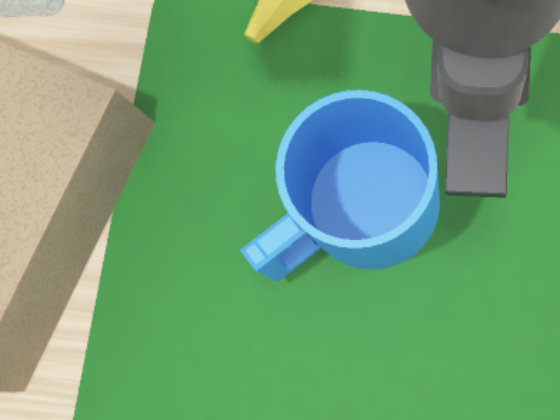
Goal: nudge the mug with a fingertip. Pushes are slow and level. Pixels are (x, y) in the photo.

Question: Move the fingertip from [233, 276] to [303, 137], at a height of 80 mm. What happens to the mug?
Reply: It slides, and turns clockwise by about 35° (seen from above).
